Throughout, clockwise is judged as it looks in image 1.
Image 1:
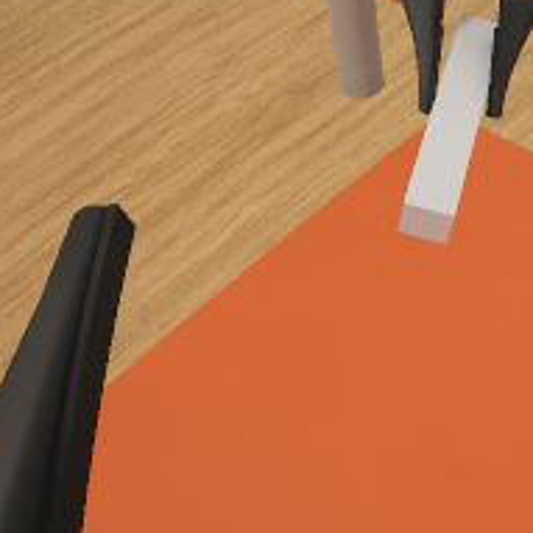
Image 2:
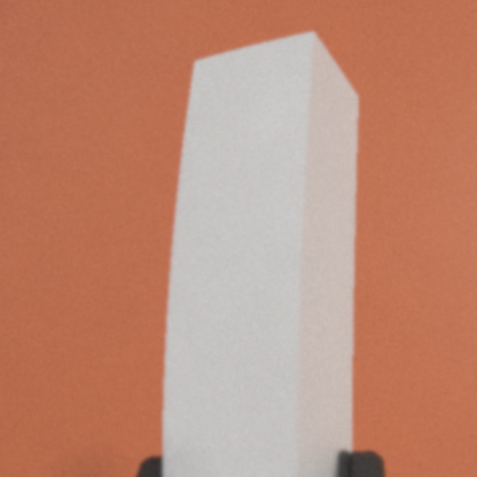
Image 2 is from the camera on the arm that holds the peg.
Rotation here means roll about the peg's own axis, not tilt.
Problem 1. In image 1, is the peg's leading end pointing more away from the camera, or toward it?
toward
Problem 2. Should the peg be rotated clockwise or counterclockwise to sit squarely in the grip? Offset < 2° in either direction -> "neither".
counterclockwise
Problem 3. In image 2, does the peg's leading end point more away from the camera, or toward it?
away
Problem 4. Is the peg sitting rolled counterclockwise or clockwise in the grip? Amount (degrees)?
clockwise, 15.8°
